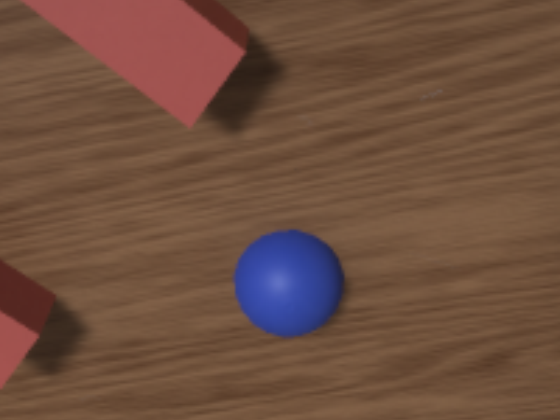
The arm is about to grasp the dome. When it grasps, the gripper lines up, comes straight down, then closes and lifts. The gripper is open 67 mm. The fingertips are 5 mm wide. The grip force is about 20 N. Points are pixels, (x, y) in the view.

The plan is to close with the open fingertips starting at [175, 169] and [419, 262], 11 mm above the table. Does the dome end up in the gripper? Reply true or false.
false
